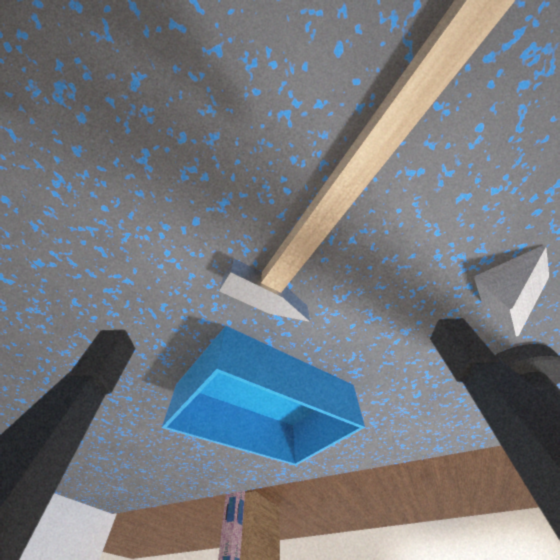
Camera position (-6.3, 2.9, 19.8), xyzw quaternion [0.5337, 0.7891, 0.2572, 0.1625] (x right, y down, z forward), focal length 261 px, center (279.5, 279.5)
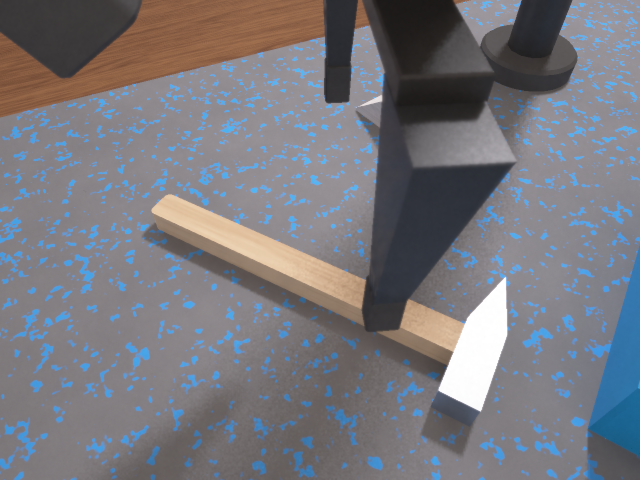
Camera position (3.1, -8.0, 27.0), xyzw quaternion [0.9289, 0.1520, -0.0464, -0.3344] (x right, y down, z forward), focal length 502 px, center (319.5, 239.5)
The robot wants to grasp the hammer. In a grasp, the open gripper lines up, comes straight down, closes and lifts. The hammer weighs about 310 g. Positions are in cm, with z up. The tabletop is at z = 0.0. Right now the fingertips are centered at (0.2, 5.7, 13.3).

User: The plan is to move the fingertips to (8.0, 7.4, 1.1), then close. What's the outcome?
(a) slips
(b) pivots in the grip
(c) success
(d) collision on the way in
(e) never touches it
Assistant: c

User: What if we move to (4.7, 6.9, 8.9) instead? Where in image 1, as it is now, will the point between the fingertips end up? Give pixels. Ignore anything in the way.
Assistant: (269, 333)

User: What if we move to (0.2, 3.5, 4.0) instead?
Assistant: (245, 214)

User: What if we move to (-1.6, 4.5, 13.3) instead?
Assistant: (266, 288)

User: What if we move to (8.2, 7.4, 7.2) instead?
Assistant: (259, 349)

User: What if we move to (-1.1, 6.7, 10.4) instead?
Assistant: (313, 271)

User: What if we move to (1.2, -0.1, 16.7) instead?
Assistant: (26, 414)

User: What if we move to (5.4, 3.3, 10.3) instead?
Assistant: (202, 345)

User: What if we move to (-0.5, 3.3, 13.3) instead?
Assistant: (221, 302)
